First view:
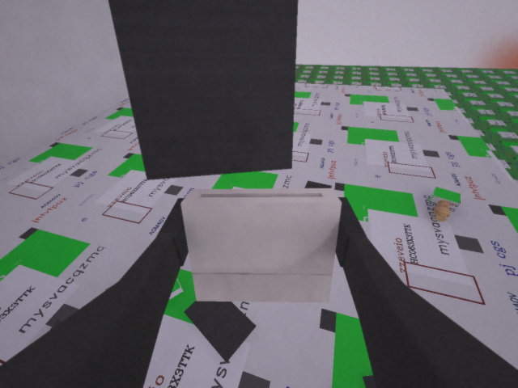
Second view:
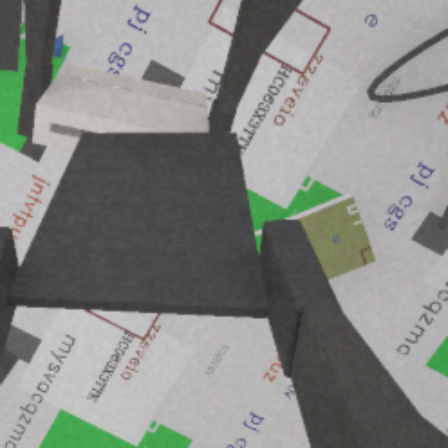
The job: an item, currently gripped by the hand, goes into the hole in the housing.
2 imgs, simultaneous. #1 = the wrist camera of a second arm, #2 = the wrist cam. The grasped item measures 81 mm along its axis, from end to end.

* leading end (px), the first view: (223,173)
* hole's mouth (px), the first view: (260,195)
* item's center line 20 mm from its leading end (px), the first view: (218,112)
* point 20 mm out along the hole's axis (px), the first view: (259,146)
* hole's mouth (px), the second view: (118,142)
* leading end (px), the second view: (157,136)
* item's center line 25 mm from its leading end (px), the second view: (152,171)
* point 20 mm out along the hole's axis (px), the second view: (110,167)
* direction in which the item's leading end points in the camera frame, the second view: [0.14, -0.51, 0.85]
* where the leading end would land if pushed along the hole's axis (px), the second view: (160,120)
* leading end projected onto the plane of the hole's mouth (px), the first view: (225,207)
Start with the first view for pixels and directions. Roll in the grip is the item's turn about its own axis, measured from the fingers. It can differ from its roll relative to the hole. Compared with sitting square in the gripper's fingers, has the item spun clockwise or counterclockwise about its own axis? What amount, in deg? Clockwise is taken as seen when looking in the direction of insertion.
0 degrees
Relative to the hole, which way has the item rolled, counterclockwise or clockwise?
counterclockwise
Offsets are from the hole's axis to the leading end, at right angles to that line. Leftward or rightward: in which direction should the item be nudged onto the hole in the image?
Rightward
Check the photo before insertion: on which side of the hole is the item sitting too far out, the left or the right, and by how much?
The left, 14 mm
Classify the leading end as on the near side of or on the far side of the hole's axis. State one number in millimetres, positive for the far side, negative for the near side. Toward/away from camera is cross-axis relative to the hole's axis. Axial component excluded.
-10
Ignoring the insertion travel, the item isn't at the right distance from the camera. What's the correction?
Move it farther from the camera.
